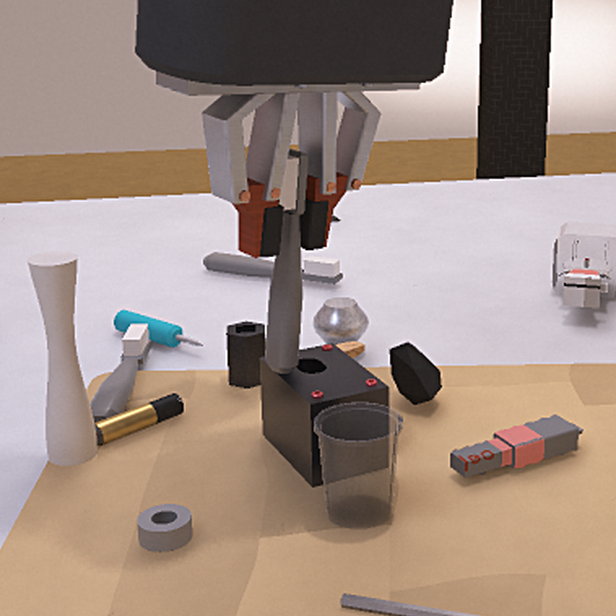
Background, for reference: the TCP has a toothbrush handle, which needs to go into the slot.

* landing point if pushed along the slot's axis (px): x=280, y=371
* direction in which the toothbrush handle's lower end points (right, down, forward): [-0.11, 0.95, 0.29]
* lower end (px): x=280, y=369
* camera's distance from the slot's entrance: 49.1 cm
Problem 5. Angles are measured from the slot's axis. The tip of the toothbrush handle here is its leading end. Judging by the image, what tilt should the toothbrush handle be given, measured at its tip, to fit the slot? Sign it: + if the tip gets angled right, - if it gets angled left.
5°
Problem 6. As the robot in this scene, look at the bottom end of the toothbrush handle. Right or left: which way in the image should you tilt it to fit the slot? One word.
right
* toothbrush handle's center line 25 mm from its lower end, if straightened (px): x=278, y=316
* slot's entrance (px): x=310, y=365
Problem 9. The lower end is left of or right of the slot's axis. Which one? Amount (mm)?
12.8 mm left
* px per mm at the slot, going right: 2.3
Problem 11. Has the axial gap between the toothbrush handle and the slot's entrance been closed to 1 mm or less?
yes
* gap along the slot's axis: 0.5 mm
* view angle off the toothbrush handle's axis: 68 degrees
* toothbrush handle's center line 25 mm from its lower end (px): x=284, y=315
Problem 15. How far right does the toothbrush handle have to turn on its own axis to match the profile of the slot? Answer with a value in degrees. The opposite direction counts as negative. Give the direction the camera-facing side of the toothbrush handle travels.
-17
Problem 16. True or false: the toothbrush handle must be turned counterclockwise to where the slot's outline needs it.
False
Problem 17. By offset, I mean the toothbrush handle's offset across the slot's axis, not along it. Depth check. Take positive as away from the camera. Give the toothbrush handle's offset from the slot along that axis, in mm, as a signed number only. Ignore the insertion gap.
-4.4
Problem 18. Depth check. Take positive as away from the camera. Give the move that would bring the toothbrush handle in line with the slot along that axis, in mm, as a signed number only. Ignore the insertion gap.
+4.4
